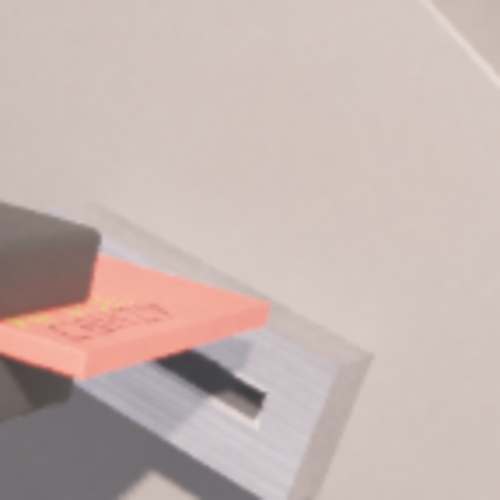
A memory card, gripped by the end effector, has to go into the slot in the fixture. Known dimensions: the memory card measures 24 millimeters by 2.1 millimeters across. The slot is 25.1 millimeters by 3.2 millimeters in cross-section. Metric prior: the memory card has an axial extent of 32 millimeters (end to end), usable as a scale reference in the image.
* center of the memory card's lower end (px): x=160, y=282
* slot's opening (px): x=161, y=351
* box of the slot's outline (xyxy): [64, 284, 264, 423]
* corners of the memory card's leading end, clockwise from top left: x=60, y=242, x=271, y=303, x=266, y=325, x=56, y=263
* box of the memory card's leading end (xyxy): [56, 242, 271, 325]
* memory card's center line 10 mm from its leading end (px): x=105, y=294
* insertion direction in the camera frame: [0.39, 0.08, 0.92]
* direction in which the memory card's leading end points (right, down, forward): [0.35, 0.07, 0.93]
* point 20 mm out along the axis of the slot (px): x=43, y=379
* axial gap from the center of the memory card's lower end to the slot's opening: 8 mm
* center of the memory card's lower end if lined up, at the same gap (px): x=117, y=361
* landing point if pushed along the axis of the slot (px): x=203, y=275
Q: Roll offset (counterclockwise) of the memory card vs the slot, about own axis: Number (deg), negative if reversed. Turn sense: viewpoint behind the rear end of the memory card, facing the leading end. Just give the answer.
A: 11
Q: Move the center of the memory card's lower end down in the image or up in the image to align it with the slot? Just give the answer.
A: down
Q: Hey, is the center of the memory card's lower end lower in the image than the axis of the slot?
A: no
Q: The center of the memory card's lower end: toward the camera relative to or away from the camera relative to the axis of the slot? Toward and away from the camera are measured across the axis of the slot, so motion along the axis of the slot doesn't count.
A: toward
